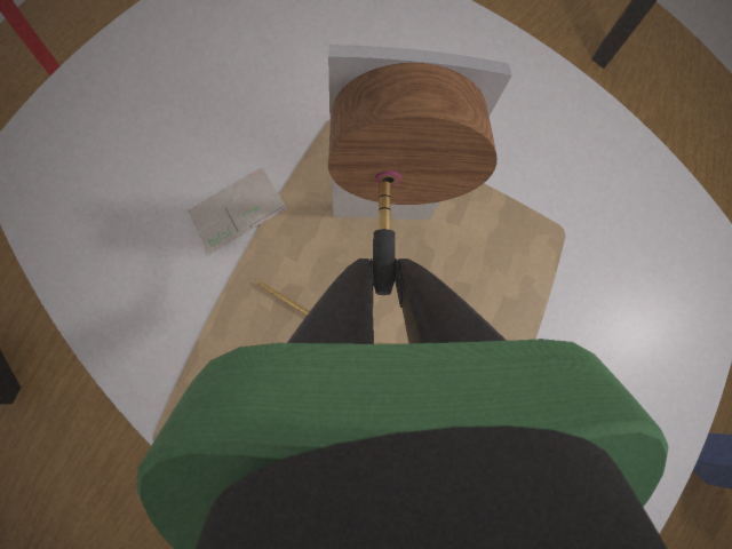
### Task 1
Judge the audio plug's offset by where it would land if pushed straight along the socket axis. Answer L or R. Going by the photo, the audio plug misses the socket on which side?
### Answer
L

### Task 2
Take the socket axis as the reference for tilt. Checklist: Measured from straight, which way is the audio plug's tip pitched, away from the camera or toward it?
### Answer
The tip is pitched 2° away from the camera.

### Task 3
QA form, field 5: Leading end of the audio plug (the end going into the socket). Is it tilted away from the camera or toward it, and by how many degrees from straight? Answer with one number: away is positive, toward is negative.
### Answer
2°

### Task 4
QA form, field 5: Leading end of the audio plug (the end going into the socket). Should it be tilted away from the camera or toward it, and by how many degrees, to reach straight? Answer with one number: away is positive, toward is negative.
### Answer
-2°

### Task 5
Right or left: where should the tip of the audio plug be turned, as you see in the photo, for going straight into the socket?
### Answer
left

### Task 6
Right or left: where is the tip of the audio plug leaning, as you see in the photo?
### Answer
right

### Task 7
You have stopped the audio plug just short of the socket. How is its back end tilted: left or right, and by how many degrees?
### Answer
Left, 2°
